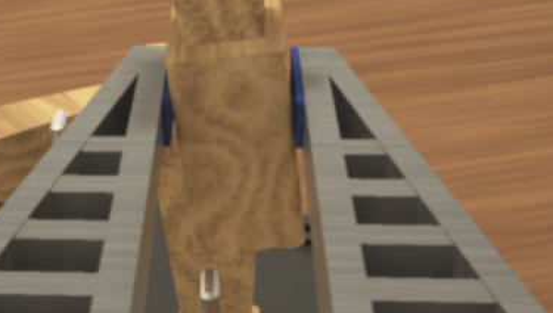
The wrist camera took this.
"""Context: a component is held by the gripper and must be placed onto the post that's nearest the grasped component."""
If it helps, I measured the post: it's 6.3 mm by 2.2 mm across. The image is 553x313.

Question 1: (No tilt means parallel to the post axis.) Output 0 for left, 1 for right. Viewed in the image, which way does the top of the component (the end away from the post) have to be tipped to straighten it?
1
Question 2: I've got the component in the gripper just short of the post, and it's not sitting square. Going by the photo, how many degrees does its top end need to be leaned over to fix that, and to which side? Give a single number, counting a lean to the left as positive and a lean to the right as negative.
-4°
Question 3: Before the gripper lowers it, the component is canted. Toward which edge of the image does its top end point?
Left
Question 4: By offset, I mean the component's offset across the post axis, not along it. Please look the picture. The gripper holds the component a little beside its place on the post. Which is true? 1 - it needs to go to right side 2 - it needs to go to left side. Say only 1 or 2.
2
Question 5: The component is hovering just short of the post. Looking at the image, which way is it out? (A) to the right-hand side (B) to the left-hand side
A
